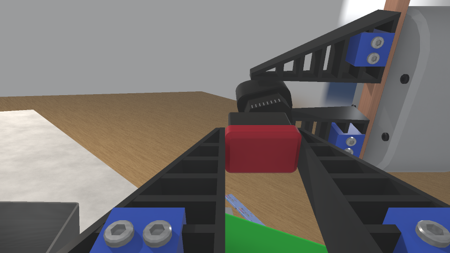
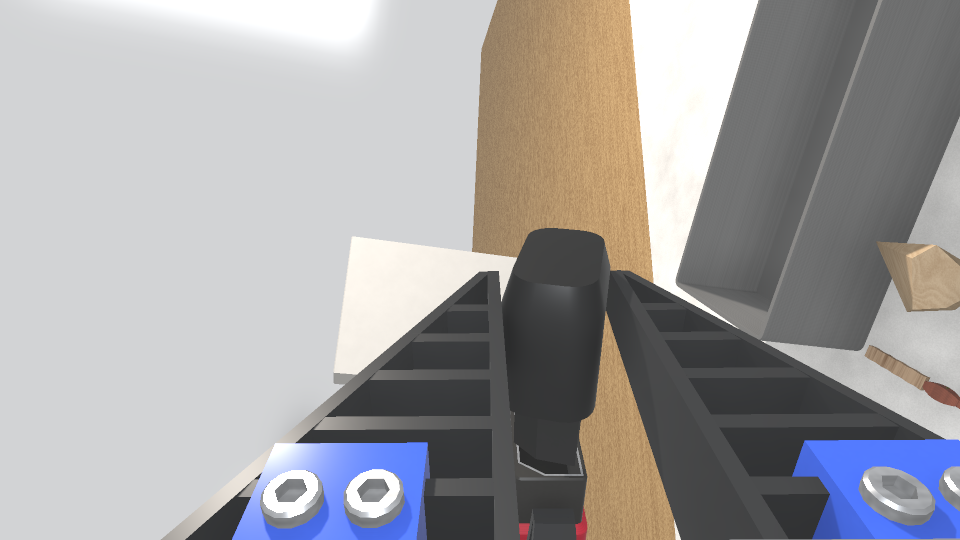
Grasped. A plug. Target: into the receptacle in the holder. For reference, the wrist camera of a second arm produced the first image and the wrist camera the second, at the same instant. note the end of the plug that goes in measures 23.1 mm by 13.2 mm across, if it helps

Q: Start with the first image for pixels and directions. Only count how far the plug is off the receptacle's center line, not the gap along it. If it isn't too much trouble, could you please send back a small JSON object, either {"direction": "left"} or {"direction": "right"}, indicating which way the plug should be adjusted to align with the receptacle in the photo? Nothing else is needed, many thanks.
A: {"direction": "left"}
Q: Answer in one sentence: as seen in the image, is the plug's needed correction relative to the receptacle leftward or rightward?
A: Its needed correction is leftward.
